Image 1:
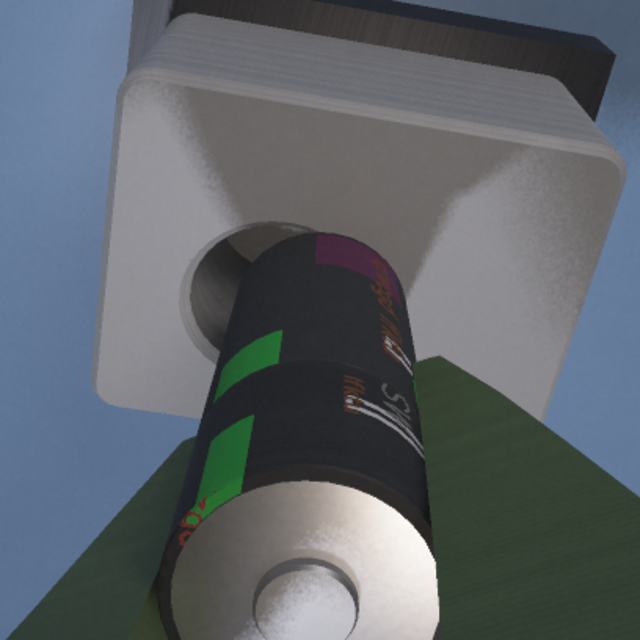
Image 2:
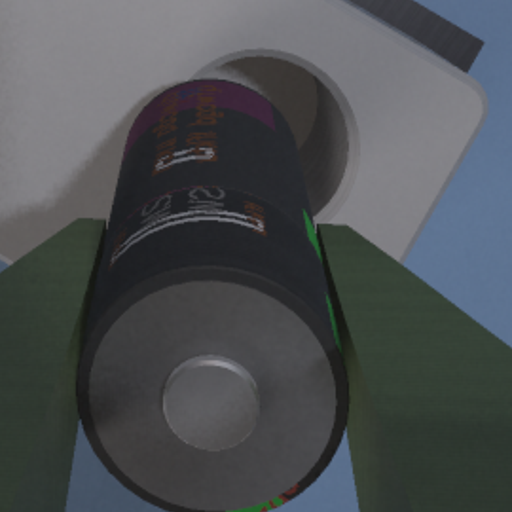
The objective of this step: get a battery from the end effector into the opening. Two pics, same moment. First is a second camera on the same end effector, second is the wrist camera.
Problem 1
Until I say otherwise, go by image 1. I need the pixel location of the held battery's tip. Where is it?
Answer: (320, 312)

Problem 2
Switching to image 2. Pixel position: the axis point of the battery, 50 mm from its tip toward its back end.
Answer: (211, 397)

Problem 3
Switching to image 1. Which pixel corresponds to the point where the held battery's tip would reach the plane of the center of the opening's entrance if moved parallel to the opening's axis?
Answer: (321, 289)

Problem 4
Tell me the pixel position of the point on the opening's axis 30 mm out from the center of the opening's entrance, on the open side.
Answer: (254, 456)

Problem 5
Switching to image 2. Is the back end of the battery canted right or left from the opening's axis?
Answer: left

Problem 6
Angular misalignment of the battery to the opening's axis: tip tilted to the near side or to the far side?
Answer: near side

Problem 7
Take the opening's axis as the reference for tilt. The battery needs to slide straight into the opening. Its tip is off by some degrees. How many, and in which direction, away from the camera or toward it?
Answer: 7 degrees, toward the camera.

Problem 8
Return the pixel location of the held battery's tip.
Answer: (210, 161)

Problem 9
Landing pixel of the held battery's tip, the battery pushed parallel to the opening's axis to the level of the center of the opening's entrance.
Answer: (208, 150)

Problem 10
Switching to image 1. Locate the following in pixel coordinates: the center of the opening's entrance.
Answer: (275, 306)

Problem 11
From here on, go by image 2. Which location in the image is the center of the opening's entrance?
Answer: (260, 148)

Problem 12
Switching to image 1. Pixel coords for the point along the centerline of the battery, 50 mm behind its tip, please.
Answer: (306, 599)

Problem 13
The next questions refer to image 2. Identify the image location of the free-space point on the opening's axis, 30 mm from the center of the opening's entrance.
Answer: (287, 222)
